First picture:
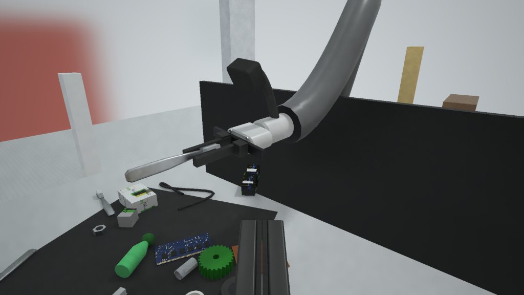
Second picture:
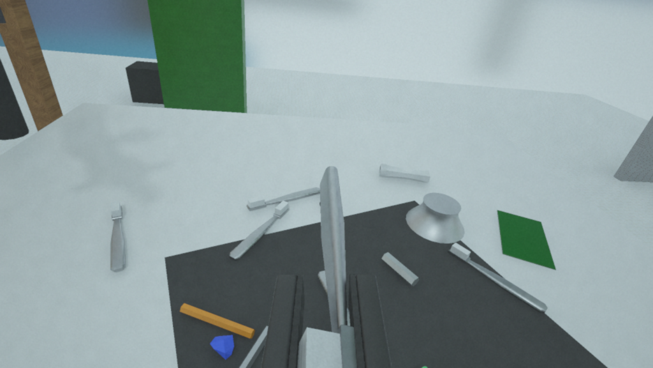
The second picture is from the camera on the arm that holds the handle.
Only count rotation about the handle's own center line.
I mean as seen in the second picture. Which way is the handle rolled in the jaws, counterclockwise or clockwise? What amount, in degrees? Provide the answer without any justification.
Clockwise, 19 deg

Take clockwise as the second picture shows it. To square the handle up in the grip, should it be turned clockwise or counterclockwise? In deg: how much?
Counterclockwise, 19 deg
